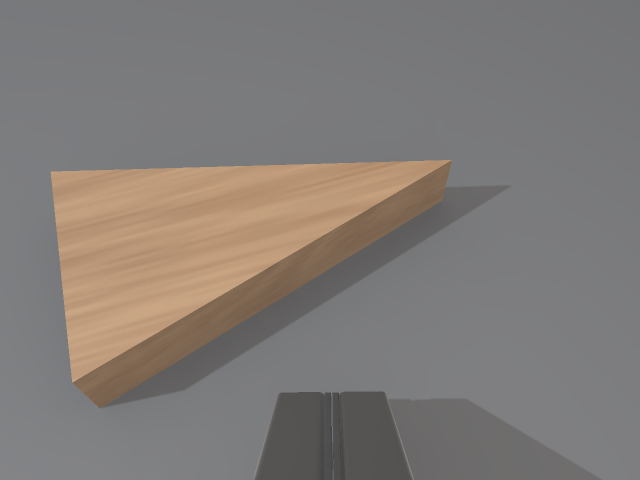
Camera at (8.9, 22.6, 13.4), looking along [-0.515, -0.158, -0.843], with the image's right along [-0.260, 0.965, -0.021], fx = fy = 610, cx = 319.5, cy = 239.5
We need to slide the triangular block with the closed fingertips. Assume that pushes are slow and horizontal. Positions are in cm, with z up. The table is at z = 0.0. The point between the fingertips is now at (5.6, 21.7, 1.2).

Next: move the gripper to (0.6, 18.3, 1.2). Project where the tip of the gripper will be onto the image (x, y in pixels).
(251, 198)

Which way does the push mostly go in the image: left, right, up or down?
up

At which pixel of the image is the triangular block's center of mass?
(206, 247)

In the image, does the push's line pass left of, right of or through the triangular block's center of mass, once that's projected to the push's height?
Right of it

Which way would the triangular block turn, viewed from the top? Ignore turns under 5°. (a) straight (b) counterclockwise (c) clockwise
b

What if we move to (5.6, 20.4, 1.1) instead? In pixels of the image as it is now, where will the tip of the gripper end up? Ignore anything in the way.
(270, 411)

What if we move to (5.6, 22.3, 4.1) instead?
(371, 385)
